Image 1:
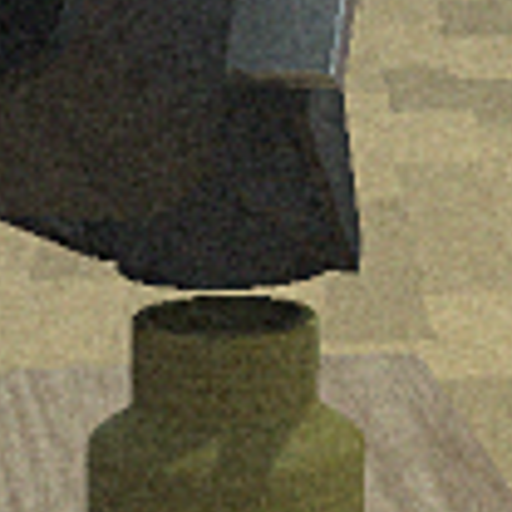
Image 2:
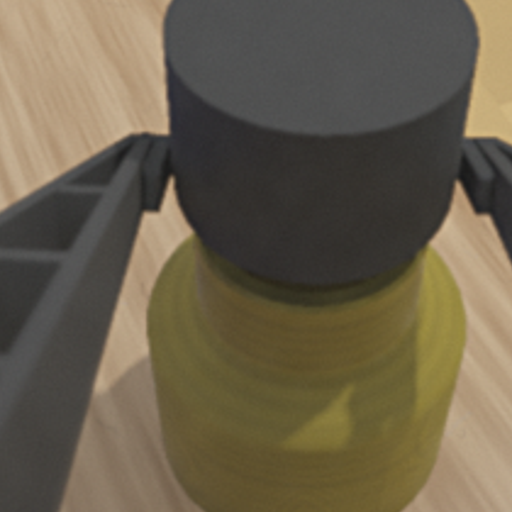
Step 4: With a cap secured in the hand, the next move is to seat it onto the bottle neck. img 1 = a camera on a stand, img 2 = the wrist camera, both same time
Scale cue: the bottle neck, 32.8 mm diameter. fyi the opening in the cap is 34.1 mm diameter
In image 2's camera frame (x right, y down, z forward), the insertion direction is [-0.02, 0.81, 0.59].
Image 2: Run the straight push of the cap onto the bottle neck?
Yes. It's lined up and straight, so slide it straight on.

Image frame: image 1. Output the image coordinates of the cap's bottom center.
(223, 267)

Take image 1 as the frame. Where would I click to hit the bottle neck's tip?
(224, 315)

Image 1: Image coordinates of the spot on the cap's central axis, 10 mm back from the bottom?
(223, 209)

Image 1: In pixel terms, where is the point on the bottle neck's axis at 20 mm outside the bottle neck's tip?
(223, 199)

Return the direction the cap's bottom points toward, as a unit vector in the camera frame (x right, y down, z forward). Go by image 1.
[0.04, 0.92, 0.39]

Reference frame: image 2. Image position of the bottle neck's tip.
(311, 216)

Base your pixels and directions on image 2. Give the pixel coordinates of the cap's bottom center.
(314, 175)

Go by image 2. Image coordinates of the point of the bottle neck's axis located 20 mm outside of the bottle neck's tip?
(316, 108)

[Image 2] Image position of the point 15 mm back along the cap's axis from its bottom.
(318, 89)

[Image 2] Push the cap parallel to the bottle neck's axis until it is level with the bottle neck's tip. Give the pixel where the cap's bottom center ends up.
(312, 218)

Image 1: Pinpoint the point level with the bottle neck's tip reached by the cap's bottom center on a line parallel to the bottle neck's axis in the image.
(223, 315)
